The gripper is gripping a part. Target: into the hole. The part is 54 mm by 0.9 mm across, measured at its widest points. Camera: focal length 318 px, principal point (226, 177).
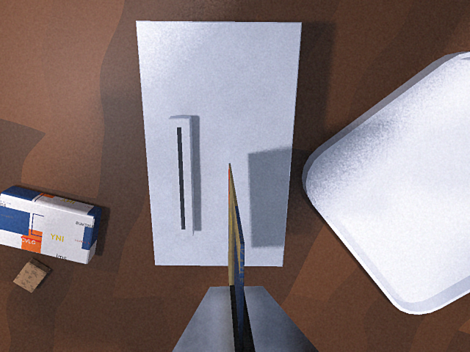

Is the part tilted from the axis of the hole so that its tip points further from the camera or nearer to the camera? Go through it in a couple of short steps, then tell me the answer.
Tip at (229, 217)
50 mm back along its center line: (233, 270)
If it were straight, that would be at (229, 283)
The difference has a component of 12.8 px nearer to the camera
At about 2.5 px/mm, that's 12.8 / 2.5 = 5.1 mm
Its rear end leans asin(5.1 / 50) = 6° that way, so its tip points further from the camera
Answer: further
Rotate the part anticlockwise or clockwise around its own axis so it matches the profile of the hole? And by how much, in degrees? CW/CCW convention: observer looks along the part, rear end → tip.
0°
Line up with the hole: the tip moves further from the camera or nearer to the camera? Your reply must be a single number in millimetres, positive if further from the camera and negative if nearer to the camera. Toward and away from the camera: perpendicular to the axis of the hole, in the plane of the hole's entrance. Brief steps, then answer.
Tip at (229, 217), hole at (181, 181)
Gap along the axis ≈ 11.4 mm
Pushed straight in, it lands at (229, 207)
Its miss has a component of 17.7 px further from the camera
Scale that way ≈ 1.79 px/mm
Offset = 17.7 / 1.79 = 9.9 mm
Answer: -9.9
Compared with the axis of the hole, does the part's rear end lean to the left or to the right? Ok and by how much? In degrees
0°
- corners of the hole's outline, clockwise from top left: (176, 127), (181, 127), (185, 229), (181, 229)
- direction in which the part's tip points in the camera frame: [-0.02, -0.24, 0.97]
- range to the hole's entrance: 16.3 cm
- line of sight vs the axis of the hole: 22°
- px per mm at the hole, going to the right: 2.0
